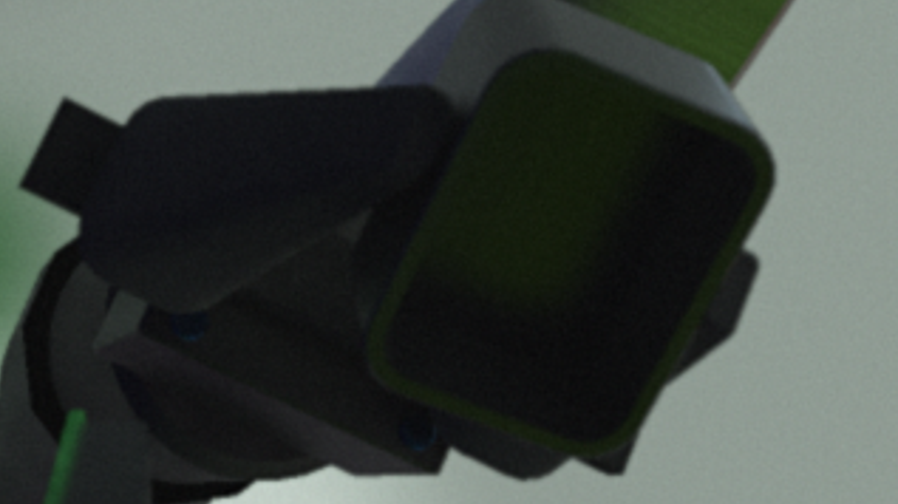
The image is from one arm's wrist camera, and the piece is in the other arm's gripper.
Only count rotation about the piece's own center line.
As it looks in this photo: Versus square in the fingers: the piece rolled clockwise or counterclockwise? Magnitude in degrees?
counterclockwise, 5°

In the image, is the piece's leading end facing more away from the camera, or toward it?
toward

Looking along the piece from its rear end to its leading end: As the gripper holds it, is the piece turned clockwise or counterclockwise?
clockwise

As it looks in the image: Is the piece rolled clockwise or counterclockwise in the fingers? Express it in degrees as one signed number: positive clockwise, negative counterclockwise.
-5
